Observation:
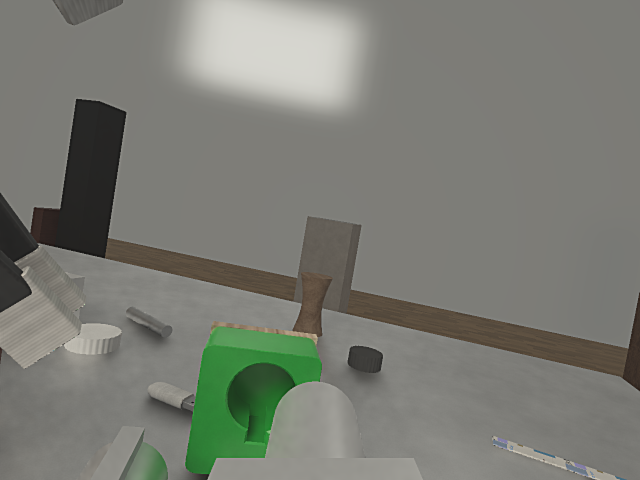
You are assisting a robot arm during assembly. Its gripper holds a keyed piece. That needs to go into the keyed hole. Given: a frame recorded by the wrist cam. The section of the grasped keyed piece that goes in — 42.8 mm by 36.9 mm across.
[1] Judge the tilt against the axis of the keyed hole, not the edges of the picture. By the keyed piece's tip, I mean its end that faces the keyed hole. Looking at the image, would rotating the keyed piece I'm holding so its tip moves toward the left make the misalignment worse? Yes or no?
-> No

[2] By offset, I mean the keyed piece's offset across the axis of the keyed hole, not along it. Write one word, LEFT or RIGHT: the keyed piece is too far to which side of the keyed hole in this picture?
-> RIGHT

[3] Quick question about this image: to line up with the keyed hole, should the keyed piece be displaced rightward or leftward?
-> It should be displaced leftward.

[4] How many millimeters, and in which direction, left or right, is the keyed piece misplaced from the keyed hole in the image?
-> 24.1 mm, right

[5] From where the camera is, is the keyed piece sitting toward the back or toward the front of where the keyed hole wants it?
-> front

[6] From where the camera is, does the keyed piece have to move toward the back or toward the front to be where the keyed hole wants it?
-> back

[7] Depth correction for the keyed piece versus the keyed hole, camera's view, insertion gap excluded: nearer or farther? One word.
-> farther

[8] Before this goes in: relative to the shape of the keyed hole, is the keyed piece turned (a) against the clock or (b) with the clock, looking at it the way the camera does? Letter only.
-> a

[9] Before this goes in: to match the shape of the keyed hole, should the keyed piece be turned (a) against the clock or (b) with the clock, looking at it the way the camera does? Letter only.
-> b

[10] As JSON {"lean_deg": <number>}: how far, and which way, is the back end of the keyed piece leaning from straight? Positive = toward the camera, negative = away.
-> {"lean_deg": 4}

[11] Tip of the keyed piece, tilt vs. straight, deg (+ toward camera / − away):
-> -4°

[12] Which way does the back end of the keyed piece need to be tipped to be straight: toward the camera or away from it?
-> The back end needs to be tipped away from the camera.
